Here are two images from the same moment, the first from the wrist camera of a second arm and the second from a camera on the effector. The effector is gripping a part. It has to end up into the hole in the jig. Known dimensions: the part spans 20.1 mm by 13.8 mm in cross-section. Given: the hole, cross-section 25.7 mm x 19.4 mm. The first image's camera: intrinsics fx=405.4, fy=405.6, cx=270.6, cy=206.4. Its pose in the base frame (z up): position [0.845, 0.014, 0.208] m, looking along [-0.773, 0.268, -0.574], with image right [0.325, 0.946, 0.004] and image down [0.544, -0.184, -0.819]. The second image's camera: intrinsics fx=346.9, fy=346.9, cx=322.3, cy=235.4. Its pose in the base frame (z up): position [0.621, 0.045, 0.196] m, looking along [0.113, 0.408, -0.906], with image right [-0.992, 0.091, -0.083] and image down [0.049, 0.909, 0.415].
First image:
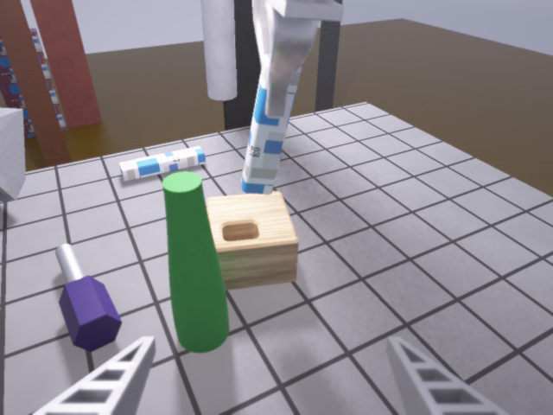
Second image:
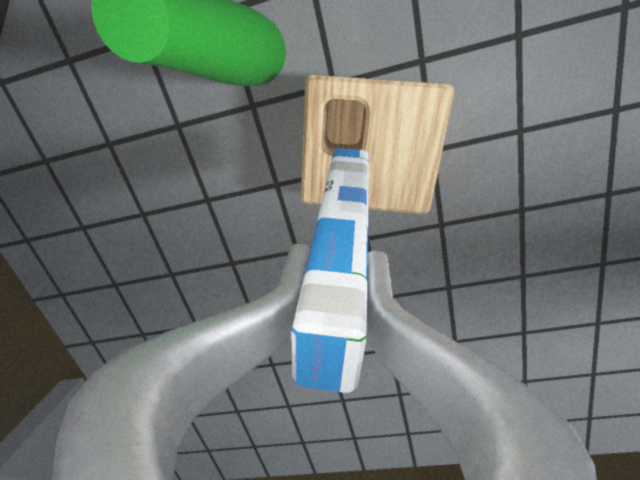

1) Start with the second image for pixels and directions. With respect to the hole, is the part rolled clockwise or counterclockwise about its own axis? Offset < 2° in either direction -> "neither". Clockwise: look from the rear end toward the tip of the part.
neither
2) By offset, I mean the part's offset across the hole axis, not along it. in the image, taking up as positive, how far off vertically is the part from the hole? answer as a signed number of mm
-12.5 mm
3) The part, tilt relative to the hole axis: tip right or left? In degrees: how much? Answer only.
right, 1.8°
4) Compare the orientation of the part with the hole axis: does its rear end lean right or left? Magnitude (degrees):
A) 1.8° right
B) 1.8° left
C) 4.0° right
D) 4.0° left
B
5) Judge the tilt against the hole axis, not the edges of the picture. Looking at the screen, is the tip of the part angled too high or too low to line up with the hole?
Too high
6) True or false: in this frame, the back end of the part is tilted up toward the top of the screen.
False
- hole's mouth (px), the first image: (240, 230)
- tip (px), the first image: (256, 189)
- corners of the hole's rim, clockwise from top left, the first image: (221, 223), (256, 219), (260, 236), (223, 240)
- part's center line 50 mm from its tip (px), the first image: (270, 120)
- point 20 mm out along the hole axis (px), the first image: (239, 206)
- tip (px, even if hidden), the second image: (348, 172)
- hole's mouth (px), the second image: (343, 129)
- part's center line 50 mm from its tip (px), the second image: (339, 249)
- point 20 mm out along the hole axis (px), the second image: (341, 136)
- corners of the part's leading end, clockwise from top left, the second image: (335, 149), (366, 151), (361, 194), (332, 191)
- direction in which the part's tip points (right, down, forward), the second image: [0.11, -0.58, 0.81]
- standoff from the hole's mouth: 2.99 cm
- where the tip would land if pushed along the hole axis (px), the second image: (349, 156)
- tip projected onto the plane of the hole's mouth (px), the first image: (256, 224)
